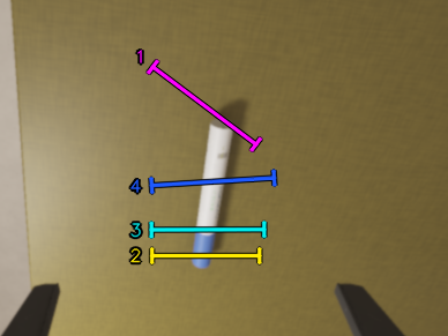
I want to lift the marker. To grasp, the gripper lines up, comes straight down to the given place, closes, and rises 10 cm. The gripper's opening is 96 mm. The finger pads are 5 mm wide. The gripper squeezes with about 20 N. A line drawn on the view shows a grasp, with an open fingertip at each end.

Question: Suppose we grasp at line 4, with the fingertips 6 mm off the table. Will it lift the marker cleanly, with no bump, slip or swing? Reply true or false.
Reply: true
